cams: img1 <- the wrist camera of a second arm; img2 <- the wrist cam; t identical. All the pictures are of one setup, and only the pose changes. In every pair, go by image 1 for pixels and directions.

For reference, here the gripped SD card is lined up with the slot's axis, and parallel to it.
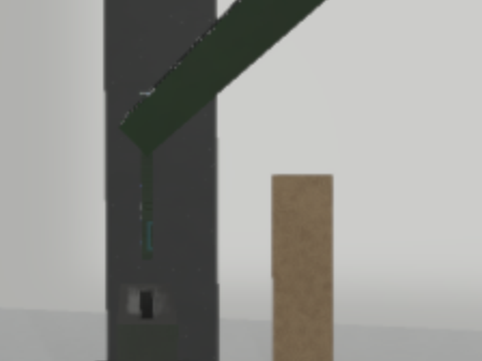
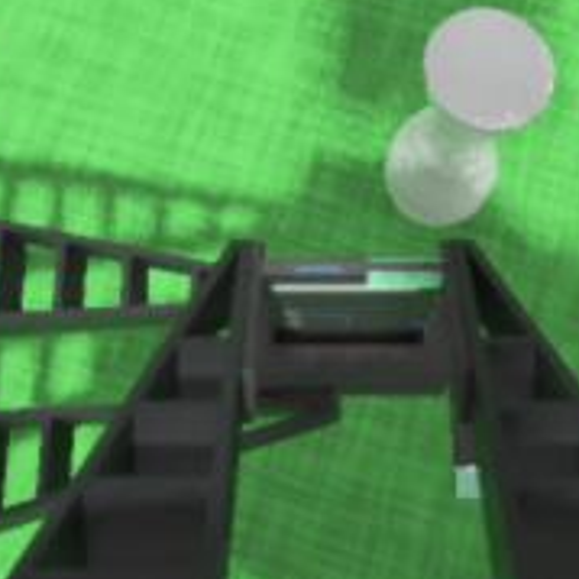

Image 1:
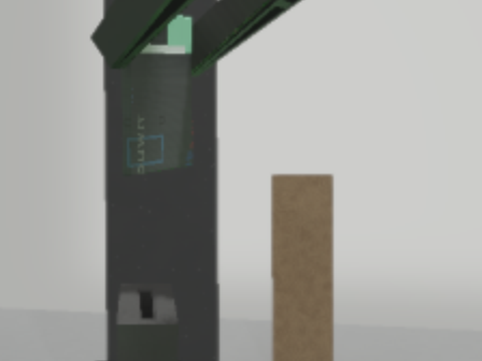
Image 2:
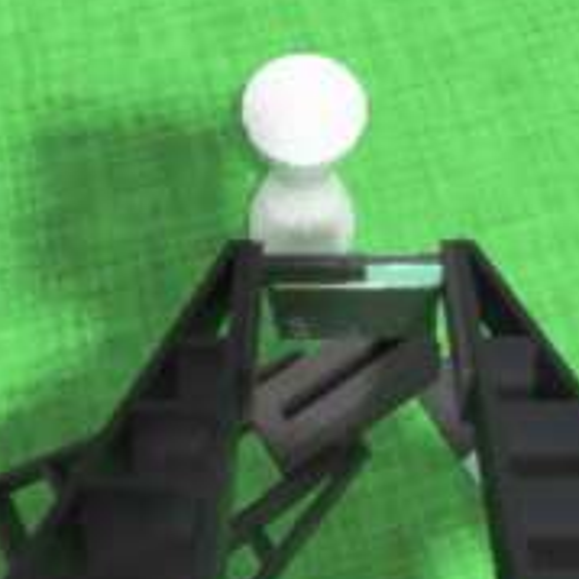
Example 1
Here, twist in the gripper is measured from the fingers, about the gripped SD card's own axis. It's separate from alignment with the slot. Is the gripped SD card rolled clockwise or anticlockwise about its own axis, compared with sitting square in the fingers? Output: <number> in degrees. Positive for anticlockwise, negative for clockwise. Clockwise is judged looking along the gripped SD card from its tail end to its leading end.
0

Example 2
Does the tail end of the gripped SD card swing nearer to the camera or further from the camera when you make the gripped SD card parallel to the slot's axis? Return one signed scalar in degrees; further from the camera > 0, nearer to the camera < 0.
0

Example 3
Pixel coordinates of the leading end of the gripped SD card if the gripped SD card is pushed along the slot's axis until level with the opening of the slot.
(159, 299)

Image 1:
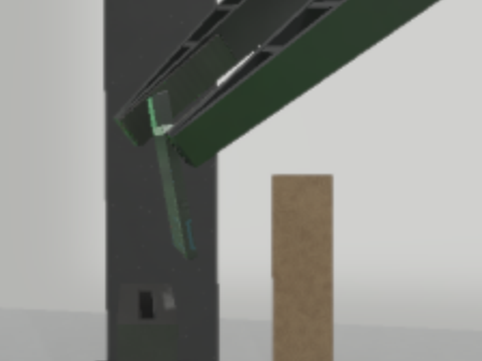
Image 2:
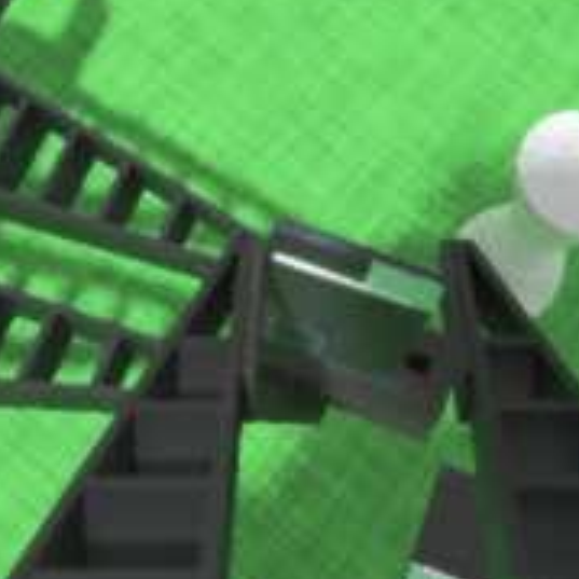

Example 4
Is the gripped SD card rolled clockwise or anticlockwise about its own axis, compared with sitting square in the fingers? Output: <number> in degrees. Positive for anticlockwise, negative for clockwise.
-16

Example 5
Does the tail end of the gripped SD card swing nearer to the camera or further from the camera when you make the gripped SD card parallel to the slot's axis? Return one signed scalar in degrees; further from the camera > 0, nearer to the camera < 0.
-3

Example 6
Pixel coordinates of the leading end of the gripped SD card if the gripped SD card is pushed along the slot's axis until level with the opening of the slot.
(184, 307)
